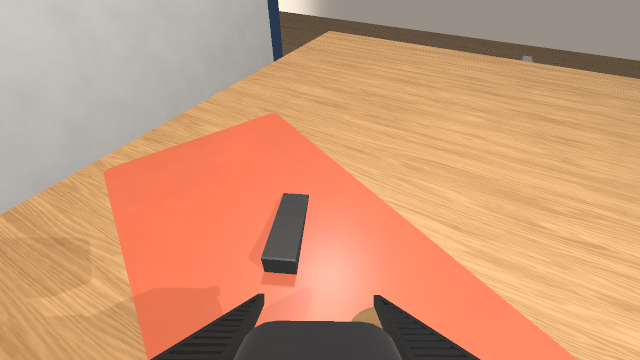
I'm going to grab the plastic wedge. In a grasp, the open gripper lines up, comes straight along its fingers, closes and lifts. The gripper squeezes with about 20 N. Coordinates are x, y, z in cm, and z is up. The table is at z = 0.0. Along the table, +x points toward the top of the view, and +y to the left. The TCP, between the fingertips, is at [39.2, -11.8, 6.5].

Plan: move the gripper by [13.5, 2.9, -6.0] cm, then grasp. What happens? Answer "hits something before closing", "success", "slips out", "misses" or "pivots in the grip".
success

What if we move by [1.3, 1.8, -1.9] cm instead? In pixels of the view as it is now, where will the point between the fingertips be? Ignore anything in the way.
[292, 292]

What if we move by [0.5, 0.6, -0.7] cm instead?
[308, 295]
